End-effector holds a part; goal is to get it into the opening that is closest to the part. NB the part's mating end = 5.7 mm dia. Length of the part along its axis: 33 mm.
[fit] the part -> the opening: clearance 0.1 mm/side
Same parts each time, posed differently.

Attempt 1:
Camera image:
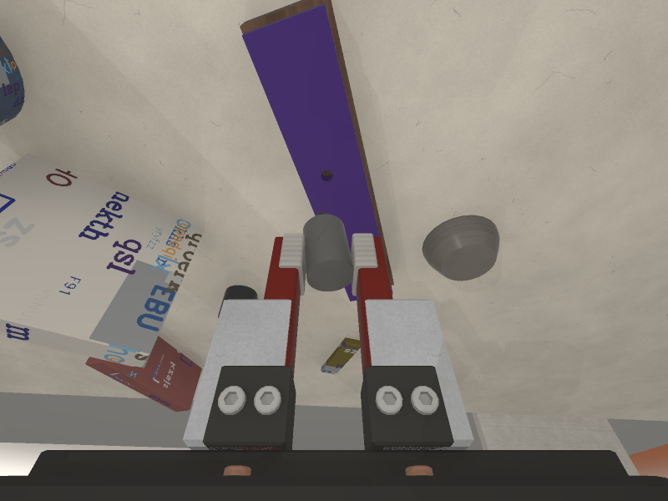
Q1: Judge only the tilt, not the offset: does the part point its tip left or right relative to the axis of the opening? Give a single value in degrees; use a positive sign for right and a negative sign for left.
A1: -6

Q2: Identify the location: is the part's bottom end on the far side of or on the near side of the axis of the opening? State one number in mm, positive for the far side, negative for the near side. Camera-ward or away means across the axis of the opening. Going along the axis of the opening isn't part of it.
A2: 5.2

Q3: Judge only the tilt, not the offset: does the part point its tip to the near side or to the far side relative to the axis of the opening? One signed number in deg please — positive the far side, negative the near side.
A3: 0
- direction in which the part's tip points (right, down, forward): [-0.11, -0.70, 0.70]

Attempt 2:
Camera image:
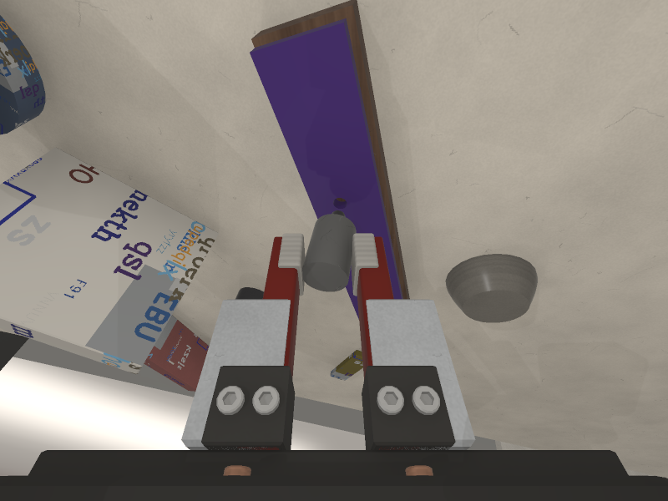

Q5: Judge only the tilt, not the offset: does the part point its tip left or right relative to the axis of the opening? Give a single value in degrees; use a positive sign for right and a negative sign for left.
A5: 0

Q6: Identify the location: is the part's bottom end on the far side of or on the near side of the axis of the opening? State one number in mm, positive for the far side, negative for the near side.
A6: 2.7

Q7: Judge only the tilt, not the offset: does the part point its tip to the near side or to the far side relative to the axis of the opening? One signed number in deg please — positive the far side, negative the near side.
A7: 0
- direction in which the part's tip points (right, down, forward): [0.17, -0.73, 0.66]

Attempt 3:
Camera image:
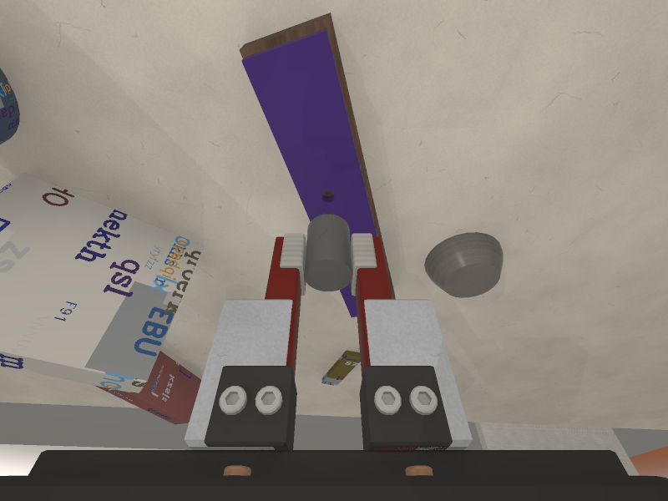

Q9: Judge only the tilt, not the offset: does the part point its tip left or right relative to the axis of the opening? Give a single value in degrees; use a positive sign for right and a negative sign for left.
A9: 0

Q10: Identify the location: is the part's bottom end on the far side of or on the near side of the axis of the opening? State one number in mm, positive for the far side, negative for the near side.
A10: 0.0

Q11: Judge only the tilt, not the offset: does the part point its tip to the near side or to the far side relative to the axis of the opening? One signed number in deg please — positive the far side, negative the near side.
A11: 0
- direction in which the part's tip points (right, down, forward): [0.00, -0.70, 0.72]

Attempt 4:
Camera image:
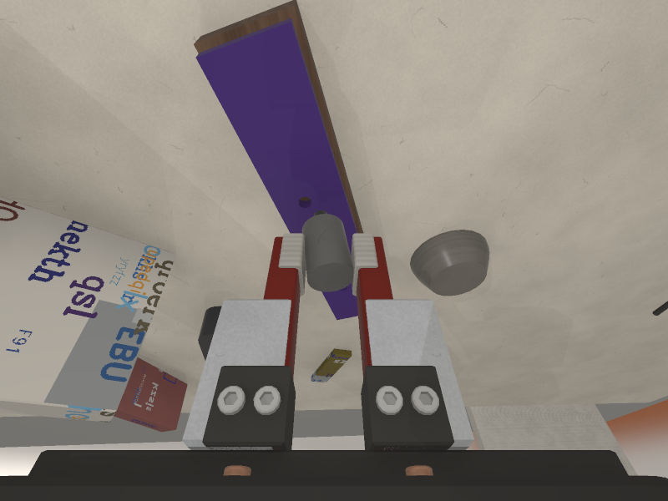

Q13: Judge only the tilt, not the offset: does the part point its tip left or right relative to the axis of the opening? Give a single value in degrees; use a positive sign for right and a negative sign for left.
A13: -4

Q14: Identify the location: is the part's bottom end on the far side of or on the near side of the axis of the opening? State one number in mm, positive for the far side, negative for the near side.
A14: 2.4

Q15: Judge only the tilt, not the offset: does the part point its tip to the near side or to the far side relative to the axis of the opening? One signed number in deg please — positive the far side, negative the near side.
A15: -1
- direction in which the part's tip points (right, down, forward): [-0.13, -0.74, 0.66]

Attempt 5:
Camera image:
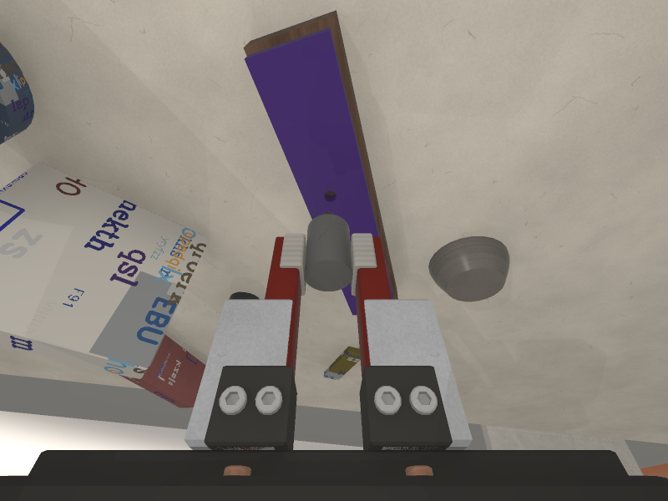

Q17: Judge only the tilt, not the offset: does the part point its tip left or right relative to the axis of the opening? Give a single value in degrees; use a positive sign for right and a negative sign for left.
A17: -3

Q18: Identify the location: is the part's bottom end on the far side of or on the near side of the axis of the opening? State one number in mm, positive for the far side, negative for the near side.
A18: -0.1

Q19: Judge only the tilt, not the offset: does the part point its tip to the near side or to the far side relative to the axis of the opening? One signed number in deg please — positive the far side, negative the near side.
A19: 2
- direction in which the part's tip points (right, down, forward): [0.00, -0.70, 0.71]

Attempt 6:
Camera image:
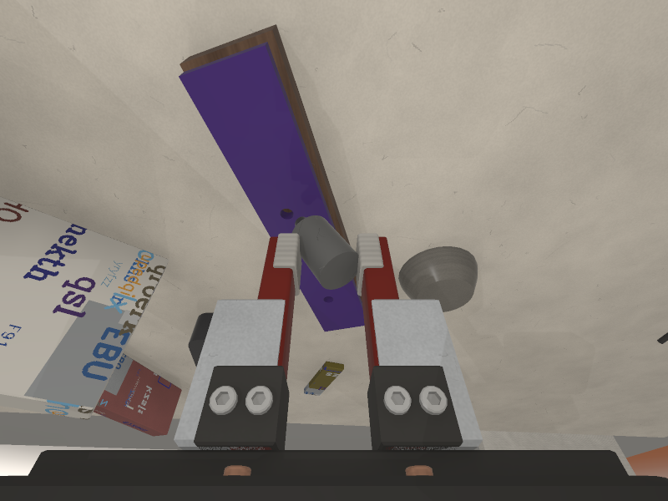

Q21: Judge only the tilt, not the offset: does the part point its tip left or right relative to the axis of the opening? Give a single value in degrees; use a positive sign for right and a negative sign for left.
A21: -28

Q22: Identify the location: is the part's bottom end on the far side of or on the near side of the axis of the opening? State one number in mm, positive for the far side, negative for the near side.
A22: -2.3

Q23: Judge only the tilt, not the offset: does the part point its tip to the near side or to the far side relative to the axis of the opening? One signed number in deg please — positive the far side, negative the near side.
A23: 9
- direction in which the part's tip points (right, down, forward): [-0.48, -0.58, 0.66]

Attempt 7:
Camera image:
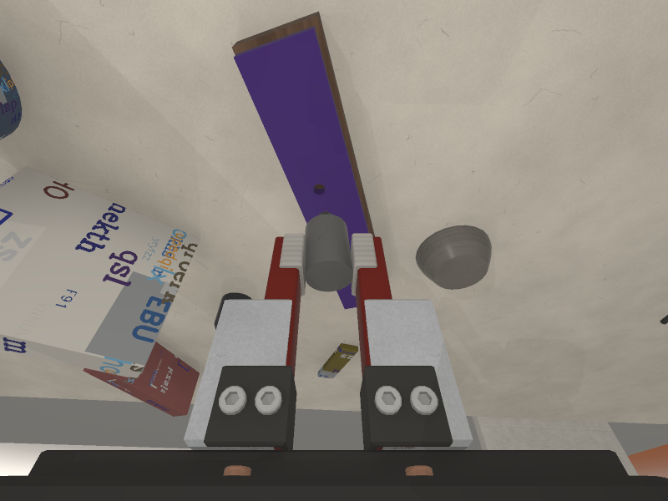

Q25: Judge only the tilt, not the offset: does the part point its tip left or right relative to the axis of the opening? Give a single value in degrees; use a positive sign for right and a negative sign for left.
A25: -3

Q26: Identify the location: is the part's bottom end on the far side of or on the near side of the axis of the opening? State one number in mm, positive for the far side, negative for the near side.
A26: -1.0

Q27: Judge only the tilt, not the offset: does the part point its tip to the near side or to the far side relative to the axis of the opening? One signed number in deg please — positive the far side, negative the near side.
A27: -1
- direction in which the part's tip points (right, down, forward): [-0.05, -0.71, 0.70]

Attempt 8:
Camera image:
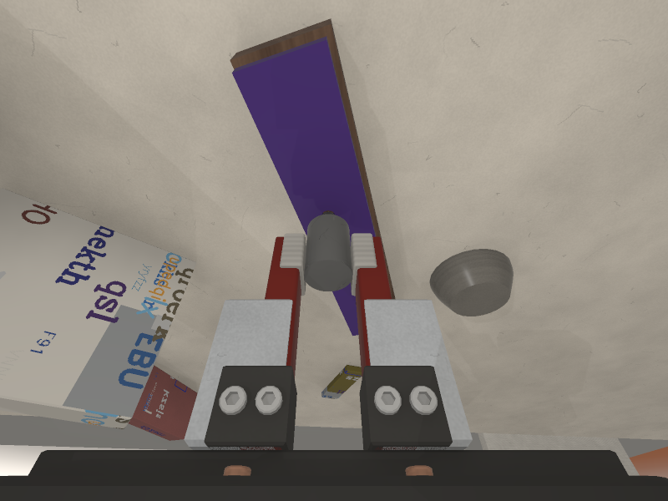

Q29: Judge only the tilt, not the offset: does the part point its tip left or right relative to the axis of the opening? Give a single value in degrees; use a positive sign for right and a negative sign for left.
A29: 0

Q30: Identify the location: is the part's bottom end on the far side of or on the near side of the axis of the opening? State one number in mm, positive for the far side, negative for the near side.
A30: 0.0

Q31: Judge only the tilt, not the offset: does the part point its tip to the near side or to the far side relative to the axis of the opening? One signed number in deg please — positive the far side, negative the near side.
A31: 0
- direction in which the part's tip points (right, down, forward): [0.00, -0.70, 0.71]
